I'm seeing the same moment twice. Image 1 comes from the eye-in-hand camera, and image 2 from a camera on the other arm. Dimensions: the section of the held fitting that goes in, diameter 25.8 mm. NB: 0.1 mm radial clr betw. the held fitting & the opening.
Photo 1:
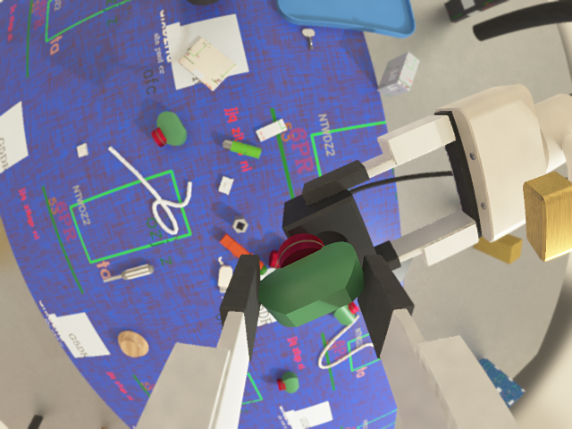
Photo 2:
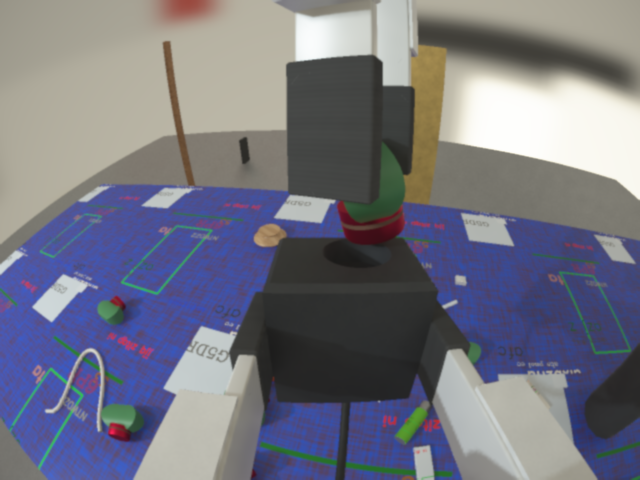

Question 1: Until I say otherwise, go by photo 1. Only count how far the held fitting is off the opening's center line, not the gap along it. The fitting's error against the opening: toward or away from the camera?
Toward

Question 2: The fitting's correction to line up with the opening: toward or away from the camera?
Away

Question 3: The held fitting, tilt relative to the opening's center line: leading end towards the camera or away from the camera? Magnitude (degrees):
Towards, 14°

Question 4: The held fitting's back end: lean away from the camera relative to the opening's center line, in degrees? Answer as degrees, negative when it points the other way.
+14

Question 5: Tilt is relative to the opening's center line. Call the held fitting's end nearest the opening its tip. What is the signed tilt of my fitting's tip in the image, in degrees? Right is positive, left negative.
-7°

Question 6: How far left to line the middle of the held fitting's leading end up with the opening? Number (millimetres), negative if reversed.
-14.6

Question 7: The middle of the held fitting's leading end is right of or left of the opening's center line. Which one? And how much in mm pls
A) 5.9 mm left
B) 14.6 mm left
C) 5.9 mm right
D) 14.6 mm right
B

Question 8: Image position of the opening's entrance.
[328, 252]

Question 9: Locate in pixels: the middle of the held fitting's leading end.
[300, 252]

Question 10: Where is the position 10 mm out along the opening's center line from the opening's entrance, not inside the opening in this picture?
[330, 261]

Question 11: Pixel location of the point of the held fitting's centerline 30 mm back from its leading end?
[314, 292]

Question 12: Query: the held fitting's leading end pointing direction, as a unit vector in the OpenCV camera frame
[-0.16, -0.48, 0.86]

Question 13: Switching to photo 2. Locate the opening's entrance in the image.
[356, 251]

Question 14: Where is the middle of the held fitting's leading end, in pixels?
[374, 229]

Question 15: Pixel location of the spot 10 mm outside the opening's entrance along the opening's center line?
[358, 226]

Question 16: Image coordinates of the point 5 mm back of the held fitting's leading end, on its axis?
[372, 218]

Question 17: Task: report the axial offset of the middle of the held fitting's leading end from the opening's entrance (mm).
4.1 mm

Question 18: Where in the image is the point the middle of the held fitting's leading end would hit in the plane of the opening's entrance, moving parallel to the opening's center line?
[374, 238]

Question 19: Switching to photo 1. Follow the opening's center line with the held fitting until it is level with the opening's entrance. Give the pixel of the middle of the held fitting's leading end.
[300, 249]

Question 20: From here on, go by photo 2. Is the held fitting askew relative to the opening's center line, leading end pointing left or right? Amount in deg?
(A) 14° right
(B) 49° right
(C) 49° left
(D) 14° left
A
